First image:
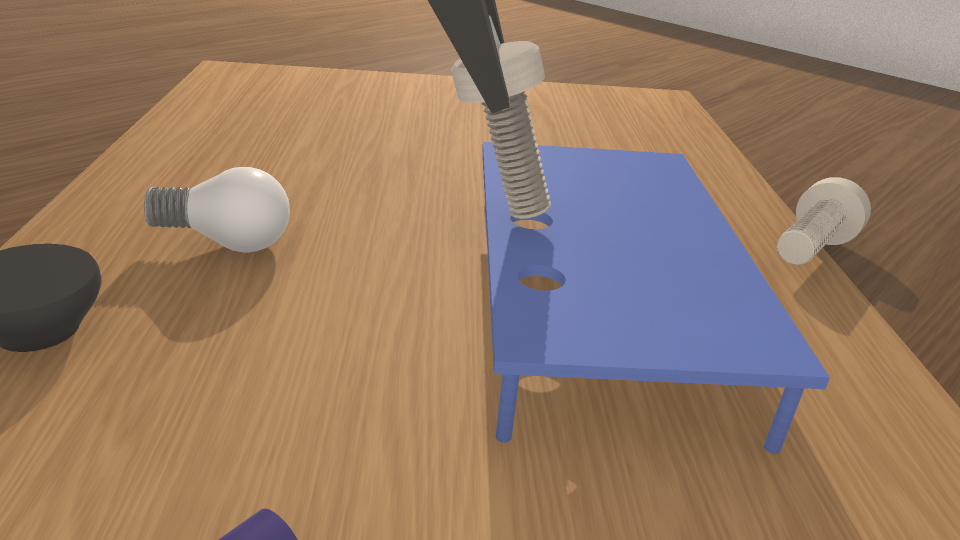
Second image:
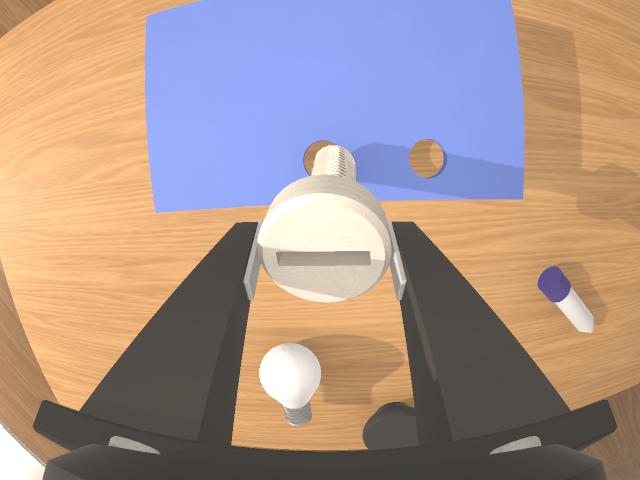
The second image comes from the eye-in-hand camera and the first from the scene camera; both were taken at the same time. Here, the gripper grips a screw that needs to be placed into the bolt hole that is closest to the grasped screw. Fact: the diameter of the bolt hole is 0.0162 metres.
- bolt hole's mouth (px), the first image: (531, 219)
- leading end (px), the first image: (530, 209)
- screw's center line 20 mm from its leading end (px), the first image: (518, 159)
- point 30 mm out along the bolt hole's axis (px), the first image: (540, 144)
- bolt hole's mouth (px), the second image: (323, 160)
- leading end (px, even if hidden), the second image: (334, 164)
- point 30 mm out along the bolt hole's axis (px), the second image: (319, 163)
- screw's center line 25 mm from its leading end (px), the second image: (330, 192)
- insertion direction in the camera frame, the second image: [0.05, -0.27, 0.96]
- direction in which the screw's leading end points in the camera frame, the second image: [0.08, -0.56, 0.82]
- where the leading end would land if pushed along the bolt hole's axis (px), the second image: (334, 163)
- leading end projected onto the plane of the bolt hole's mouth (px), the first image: (528, 224)
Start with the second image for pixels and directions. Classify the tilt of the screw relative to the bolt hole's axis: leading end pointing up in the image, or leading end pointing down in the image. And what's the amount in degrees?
18 deg up
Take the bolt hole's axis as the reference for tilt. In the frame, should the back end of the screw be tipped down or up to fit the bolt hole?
up
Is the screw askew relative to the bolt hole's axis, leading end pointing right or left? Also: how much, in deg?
2 deg right
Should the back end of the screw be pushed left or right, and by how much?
Right, 2°
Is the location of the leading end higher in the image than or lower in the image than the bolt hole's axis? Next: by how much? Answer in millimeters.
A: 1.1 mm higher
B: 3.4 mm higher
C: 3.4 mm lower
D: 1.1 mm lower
D
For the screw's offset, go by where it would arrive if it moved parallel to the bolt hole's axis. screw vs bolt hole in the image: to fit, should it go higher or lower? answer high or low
high
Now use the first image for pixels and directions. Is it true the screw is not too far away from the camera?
Yes
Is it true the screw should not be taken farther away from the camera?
No
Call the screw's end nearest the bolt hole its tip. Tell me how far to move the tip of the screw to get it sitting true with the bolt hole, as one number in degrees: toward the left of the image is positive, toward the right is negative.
18°
